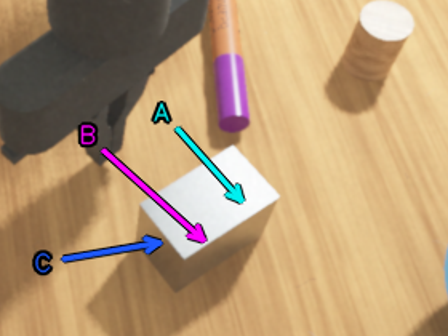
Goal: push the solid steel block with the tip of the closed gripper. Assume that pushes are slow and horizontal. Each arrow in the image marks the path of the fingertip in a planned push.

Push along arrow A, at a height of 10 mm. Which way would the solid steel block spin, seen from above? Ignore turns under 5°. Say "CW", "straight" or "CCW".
CW
